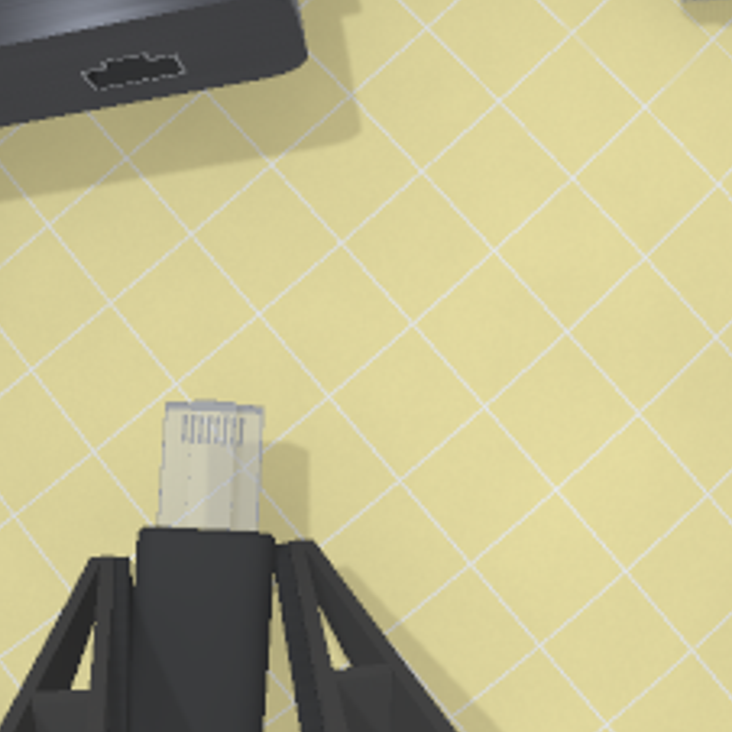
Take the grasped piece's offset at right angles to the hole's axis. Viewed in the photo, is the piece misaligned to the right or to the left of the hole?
Right

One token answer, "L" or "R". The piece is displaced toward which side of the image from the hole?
R

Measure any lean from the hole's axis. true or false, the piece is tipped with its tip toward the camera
false

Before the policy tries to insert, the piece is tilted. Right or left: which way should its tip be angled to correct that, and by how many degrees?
Left, 10 degrees
